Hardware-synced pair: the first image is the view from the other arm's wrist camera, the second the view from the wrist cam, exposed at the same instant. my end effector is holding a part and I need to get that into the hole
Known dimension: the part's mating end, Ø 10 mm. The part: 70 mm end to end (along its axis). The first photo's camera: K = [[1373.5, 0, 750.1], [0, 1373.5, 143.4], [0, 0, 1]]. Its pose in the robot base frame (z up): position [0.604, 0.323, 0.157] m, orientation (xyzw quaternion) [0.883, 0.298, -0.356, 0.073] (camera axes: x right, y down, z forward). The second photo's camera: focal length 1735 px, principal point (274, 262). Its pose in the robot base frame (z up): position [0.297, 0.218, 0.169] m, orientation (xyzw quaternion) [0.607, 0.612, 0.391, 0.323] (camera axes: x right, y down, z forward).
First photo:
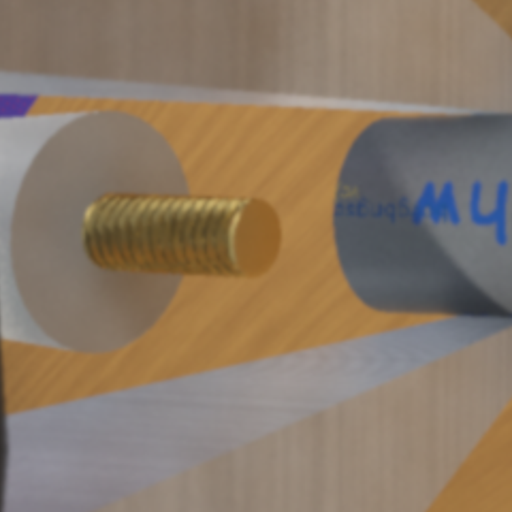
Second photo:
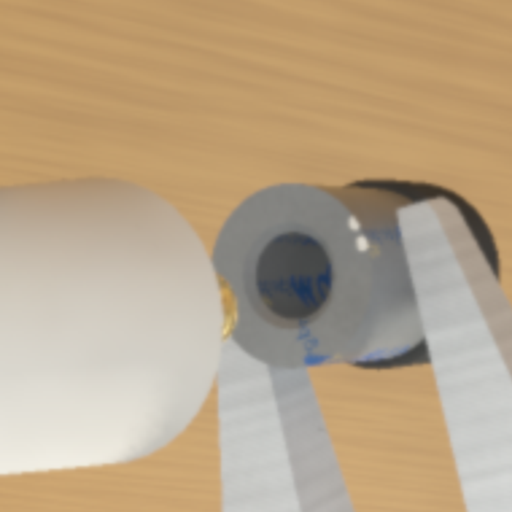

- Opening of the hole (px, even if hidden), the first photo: (393, 214)
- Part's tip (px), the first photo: (258, 238)
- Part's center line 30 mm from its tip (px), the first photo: (61, 229)
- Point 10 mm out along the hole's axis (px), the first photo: (324, 213)
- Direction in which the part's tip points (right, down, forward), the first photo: [0.95, 0.02, -0.30]
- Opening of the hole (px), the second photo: (289, 275)
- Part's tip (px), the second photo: (203, 309)
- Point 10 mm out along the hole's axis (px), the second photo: (248, 276)
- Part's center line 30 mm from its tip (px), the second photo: (57, 324)
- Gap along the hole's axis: 17.2 mm
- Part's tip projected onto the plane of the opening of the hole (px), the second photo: (274, 305)
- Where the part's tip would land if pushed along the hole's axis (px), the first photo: (378, 240)

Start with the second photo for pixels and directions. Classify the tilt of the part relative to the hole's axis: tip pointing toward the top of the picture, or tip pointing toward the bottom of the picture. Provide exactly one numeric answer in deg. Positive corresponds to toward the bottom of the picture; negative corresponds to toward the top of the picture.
-2

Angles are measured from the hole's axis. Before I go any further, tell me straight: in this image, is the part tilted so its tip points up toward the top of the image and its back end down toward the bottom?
Yes

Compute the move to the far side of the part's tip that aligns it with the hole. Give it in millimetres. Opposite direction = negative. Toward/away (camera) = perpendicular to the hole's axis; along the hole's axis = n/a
-2.2

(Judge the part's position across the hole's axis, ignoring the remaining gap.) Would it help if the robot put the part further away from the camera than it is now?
No

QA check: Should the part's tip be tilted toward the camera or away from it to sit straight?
The tip should be tilted 2° toward the camera.

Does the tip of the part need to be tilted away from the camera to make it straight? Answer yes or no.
no
